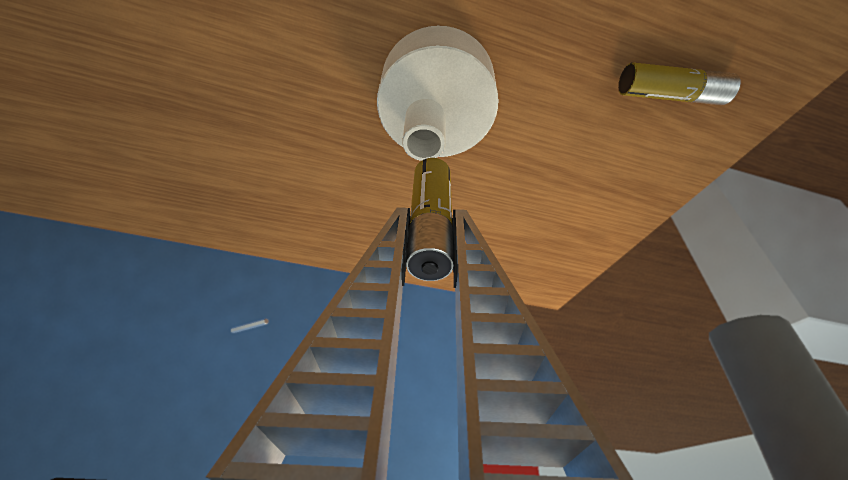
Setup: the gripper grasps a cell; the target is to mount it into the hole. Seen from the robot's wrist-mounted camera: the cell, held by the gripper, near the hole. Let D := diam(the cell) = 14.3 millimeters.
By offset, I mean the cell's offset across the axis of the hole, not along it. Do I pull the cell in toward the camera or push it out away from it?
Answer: Push it out away from the camera, 4.1 mm.
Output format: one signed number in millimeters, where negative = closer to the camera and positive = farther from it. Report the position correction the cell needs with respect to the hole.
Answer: 4.1
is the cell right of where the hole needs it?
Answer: yes
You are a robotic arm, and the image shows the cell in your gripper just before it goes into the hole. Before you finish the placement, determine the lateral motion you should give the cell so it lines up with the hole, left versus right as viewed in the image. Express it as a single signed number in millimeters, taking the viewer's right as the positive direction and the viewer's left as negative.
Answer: -4.1 mm
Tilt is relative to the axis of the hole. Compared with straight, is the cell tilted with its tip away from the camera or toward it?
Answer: It's tilted with its tip away from the camera.
